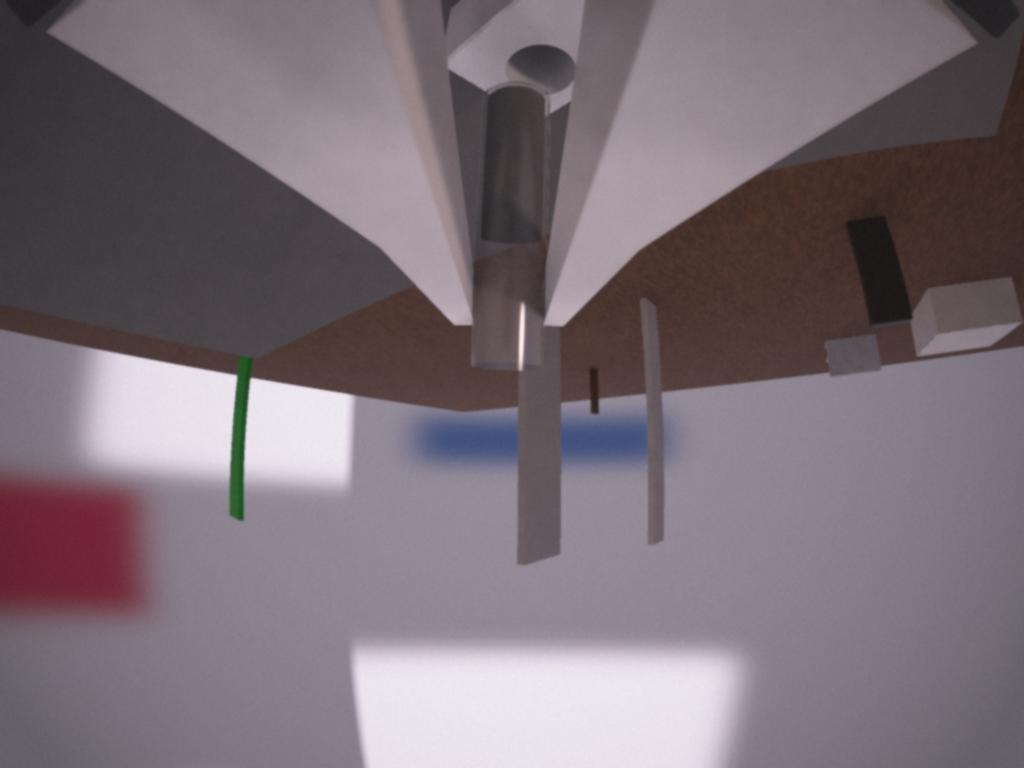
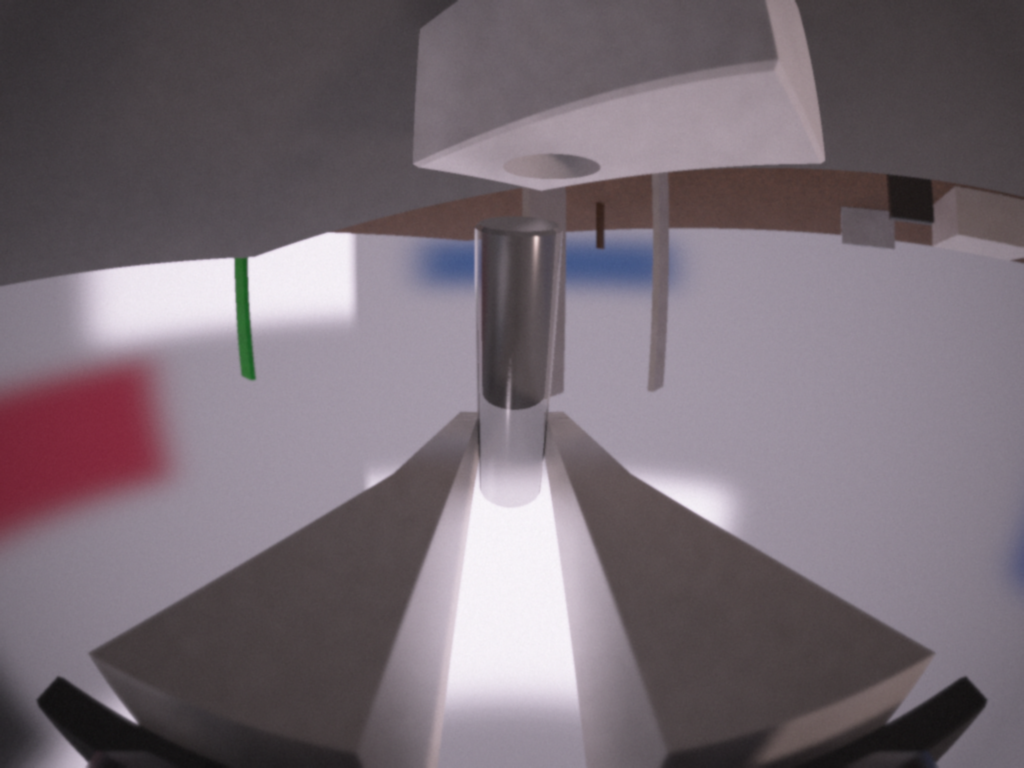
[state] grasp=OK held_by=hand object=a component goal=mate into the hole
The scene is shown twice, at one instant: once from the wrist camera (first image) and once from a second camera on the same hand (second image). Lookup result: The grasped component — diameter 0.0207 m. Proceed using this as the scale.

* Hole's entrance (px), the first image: (540, 71)
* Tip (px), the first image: (516, 95)
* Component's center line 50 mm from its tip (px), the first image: (510, 247)
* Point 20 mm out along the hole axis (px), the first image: (542, 109)
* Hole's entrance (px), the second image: (551, 167)
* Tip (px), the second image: (519, 223)
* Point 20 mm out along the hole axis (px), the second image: (552, 248)
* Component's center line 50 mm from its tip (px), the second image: (513, 399)
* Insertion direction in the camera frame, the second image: [0.00, -0.97, -0.22]
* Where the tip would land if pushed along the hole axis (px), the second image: (518, 166)
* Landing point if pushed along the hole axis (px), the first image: (516, 69)

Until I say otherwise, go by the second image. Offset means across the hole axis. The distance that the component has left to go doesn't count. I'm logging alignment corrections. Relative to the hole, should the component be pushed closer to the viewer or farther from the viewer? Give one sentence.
It should be pushed farther from the viewer.

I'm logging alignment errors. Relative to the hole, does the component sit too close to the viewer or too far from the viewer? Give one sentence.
It sits too close to the viewer.

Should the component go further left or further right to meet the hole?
right

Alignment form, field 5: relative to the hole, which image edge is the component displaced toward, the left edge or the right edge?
Left edge

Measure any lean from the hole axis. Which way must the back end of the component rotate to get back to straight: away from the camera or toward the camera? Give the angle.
Toward the camera, 19°

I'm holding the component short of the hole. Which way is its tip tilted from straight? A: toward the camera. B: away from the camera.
A

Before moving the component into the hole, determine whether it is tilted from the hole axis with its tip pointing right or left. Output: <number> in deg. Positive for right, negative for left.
2

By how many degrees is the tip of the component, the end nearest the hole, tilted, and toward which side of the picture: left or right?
2° to the right

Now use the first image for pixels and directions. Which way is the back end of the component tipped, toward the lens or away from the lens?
Away from the lens

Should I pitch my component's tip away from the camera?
Yes.
